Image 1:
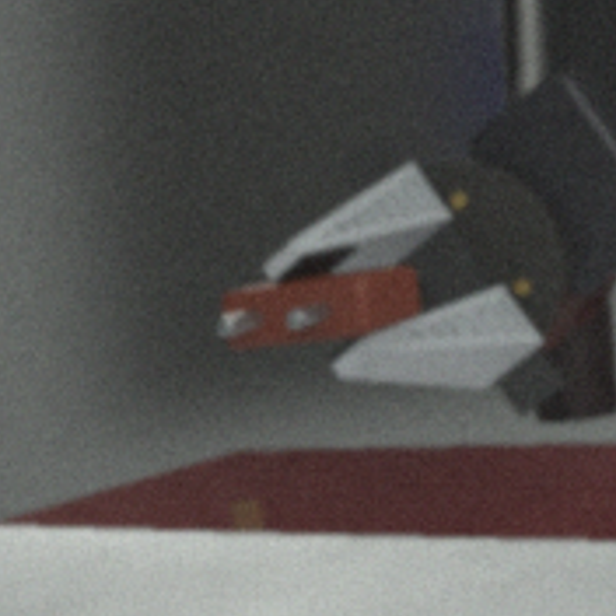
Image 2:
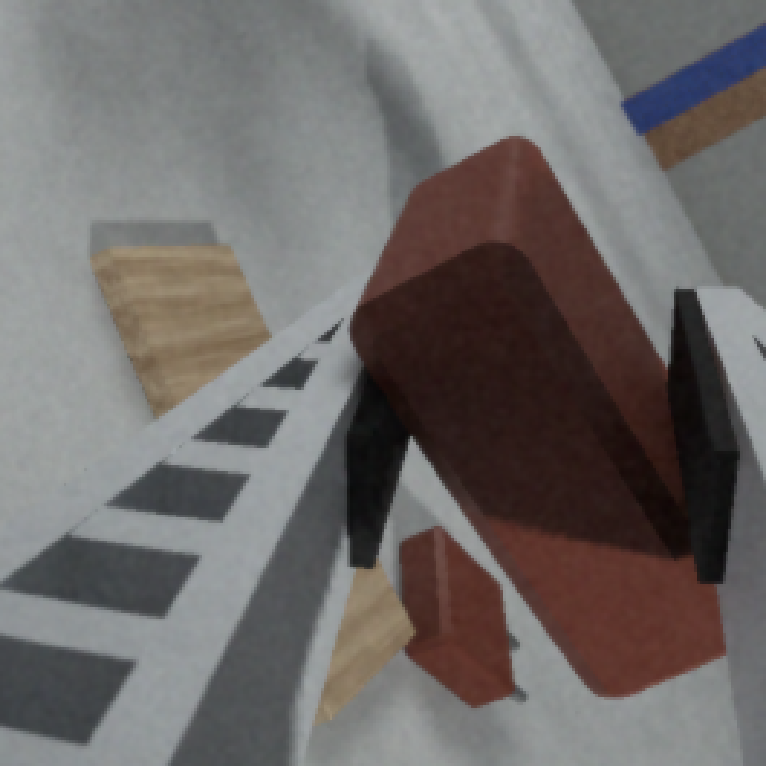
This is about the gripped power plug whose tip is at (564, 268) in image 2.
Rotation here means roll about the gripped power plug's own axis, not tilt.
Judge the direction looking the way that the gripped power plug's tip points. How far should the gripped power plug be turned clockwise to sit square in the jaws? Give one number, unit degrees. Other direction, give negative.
31
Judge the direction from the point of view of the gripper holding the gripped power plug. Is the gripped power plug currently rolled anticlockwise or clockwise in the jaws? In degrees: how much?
anticlockwise, 31°
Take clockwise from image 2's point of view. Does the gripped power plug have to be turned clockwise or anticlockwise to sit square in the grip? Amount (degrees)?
clockwise, 31°
